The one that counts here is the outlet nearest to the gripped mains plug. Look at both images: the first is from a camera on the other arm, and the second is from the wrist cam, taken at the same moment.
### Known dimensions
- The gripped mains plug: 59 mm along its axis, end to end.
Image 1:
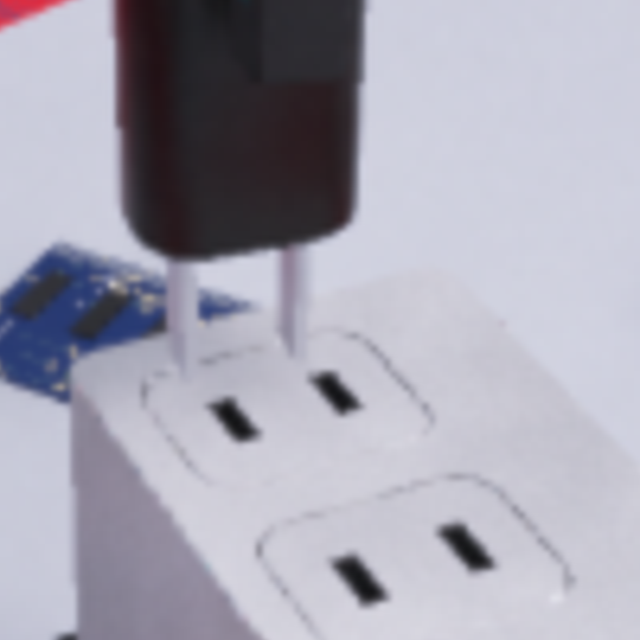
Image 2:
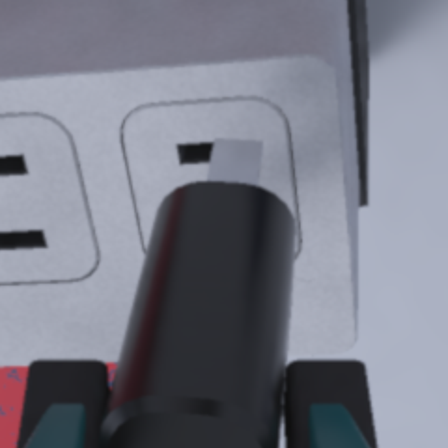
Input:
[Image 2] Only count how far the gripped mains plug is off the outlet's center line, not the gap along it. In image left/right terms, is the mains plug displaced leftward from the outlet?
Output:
No
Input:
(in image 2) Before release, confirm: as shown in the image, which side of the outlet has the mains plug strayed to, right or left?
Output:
Right
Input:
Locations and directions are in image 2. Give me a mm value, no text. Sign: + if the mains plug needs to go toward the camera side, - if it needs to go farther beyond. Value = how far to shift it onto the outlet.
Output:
-4.9
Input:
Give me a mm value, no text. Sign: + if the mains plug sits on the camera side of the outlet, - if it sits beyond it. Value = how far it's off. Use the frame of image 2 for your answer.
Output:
4.9
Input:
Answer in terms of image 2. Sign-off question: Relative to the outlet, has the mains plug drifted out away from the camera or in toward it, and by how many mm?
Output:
In toward the camera, 4.9 mm
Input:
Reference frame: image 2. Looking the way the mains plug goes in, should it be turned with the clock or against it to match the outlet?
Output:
Against it
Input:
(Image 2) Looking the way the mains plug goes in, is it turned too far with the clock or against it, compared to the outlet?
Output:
With it
